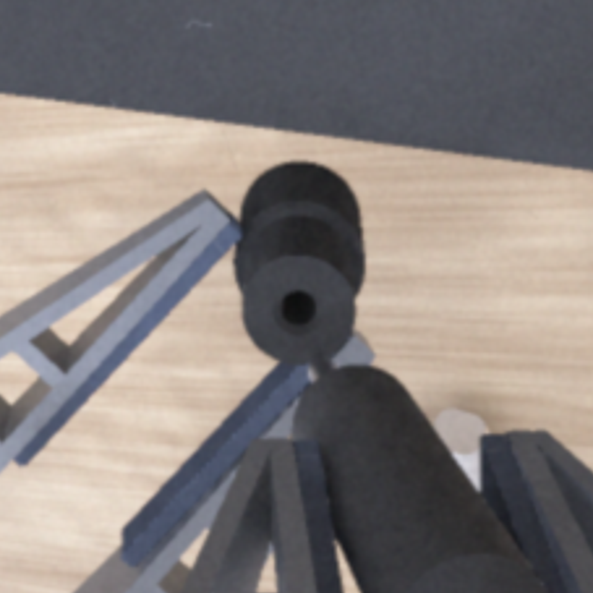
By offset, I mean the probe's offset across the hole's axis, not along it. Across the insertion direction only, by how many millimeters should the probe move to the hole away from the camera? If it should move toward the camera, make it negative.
-5 mm
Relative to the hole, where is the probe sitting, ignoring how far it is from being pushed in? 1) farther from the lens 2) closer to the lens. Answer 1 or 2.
1
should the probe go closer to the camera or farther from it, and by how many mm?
closer to the camera, 5 mm
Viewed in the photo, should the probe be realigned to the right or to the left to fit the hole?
Left
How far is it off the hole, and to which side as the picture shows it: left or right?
2 mm to the right
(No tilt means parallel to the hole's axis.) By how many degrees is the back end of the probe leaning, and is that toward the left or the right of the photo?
10°, toward the right.
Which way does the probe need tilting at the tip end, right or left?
Right
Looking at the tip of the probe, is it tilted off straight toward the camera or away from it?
Away
